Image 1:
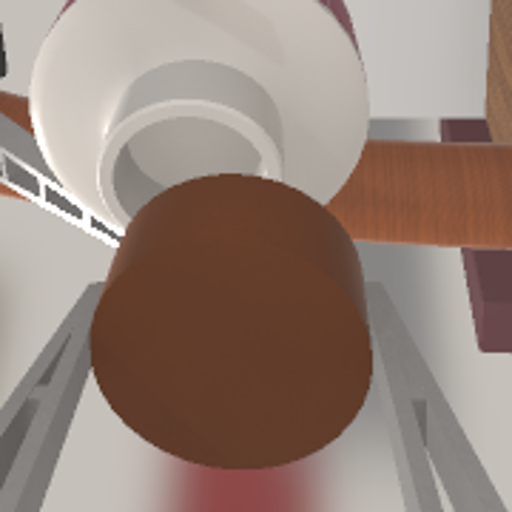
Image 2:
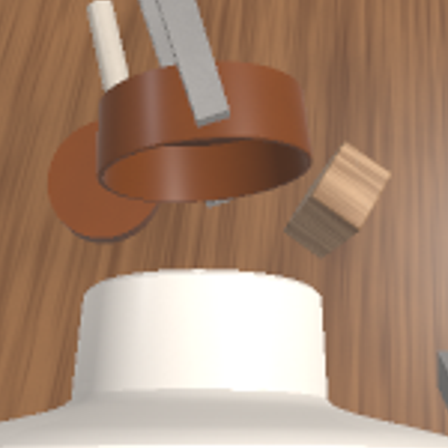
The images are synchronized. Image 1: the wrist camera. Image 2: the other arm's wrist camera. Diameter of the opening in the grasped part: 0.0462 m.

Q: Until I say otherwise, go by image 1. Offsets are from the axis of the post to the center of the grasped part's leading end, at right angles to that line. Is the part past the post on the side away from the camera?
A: No
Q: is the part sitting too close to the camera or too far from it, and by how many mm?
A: too close to the camera, 2.0 mm
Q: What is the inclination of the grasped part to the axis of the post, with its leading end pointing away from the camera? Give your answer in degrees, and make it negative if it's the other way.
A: +5
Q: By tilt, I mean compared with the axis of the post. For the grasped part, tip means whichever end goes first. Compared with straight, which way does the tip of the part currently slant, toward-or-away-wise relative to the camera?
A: Away from the camera
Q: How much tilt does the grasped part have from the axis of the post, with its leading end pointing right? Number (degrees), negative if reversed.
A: +4
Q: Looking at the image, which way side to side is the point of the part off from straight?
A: Right
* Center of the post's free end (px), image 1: (190, 182)
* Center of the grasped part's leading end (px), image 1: (237, 282)
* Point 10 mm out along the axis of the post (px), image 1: (185, 215)
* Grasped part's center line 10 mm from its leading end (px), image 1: (232, 326)
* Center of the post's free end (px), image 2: (203, 296)
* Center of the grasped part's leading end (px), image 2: (206, 173)
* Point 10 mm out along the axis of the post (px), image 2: (204, 240)
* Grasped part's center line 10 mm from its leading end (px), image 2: (203, 131)
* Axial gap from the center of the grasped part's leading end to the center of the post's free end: 27.6 mm
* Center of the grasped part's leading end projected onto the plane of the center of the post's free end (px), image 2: (202, 308)
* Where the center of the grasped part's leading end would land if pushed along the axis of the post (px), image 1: (242, 179)
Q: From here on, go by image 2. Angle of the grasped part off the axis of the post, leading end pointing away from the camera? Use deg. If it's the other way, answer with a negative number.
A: +3
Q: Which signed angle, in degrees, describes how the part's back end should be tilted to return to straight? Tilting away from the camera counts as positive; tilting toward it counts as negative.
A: +3°
